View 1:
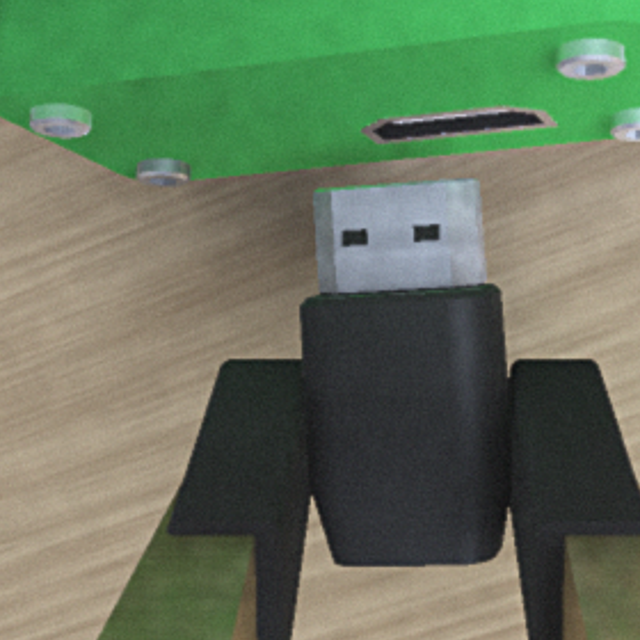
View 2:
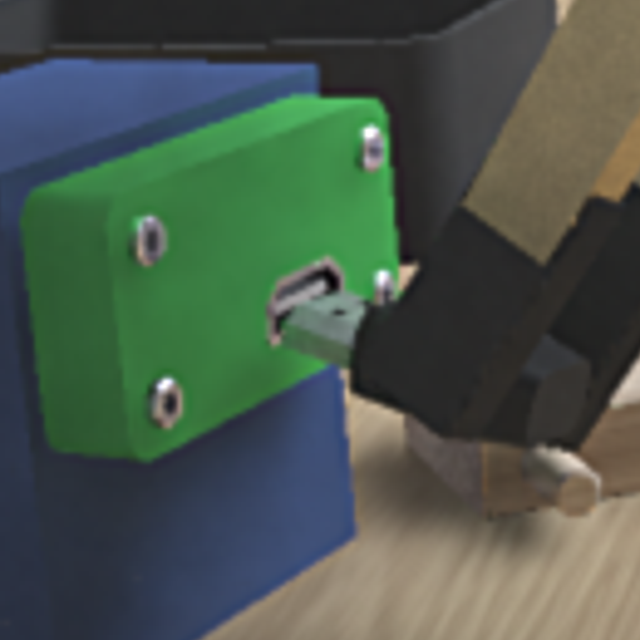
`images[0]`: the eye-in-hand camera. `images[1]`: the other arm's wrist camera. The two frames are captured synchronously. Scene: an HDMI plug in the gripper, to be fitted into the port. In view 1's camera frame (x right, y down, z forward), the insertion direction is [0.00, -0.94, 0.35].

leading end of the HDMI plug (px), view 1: [393, 183]
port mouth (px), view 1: [453, 123]
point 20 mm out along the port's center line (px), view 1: [455, 363]
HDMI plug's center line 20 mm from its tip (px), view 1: [409, 424]
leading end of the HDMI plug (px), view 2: [316, 315]
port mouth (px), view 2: [306, 297]
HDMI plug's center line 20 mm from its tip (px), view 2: [473, 373]
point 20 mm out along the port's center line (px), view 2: [462, 308]
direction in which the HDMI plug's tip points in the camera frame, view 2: [-0.86, -0.31, 0.39]
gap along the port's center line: 0.47 cm
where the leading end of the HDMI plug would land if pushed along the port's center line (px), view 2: [280, 312]
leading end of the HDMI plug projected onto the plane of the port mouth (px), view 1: [393, 131]
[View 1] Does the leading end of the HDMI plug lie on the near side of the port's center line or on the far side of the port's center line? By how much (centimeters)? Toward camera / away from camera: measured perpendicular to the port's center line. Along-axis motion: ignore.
0.21 cm to the far side
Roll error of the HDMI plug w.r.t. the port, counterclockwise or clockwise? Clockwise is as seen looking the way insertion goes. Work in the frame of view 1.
clockwise
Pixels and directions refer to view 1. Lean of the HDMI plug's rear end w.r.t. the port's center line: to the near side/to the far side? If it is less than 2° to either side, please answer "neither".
far side
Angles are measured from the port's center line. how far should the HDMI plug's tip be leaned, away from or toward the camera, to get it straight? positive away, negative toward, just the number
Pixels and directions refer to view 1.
+14°
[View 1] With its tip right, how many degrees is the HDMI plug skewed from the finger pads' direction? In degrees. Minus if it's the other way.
-4
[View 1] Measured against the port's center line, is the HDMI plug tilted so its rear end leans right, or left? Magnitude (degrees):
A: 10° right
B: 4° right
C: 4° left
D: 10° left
B
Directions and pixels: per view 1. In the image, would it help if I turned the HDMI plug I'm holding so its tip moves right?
Yes
